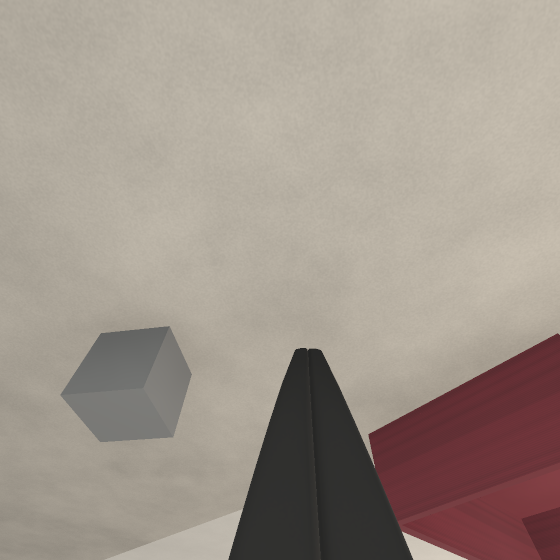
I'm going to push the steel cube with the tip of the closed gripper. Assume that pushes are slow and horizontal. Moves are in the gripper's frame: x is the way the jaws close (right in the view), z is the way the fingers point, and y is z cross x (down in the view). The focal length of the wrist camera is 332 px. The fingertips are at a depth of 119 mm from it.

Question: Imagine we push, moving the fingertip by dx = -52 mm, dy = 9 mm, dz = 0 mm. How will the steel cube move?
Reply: It slides along with almost no turn.

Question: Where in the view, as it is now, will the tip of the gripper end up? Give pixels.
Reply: (167, 368)

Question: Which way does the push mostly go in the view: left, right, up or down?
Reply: left

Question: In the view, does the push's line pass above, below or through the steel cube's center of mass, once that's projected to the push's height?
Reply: Through it

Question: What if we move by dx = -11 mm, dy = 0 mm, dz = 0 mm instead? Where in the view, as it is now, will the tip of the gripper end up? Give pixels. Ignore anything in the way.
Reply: (276, 355)

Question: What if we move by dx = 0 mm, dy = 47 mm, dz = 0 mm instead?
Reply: (300, 429)
